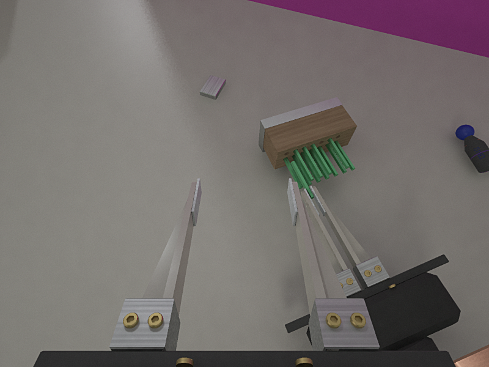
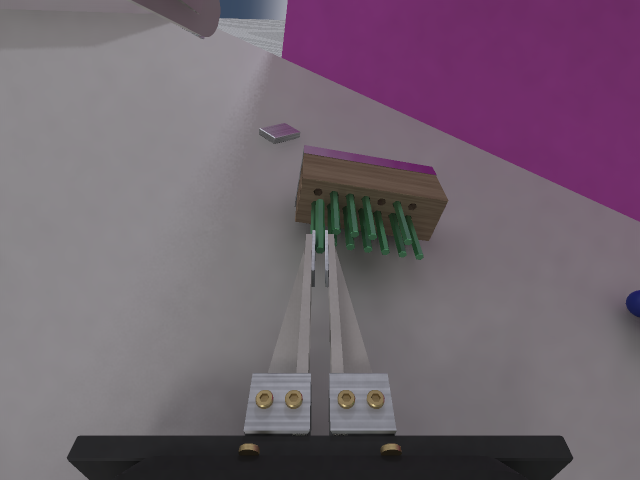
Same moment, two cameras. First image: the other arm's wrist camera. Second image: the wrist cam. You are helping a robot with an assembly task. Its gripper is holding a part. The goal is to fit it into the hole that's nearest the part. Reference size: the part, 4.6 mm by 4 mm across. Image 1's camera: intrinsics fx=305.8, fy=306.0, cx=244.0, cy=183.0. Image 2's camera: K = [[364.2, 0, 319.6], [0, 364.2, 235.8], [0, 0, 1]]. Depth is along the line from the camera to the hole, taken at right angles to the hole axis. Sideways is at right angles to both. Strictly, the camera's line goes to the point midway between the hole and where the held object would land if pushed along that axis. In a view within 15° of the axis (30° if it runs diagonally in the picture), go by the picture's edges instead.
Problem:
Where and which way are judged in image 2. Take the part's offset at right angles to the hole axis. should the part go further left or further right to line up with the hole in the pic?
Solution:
further left
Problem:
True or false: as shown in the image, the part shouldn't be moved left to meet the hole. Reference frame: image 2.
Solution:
False
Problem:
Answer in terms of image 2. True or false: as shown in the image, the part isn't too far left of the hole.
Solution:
True
